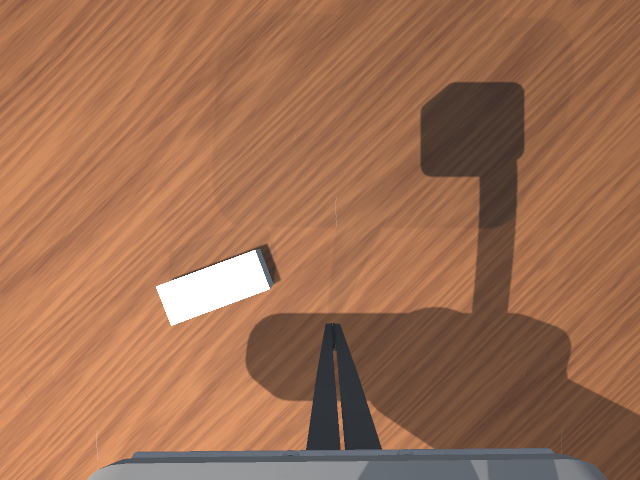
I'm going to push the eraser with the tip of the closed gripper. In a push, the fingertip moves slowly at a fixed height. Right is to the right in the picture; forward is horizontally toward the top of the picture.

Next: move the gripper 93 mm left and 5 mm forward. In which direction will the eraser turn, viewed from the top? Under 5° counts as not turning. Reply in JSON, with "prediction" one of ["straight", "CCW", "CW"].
{"prediction": "CW"}

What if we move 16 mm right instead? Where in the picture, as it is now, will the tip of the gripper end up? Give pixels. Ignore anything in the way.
(360, 326)
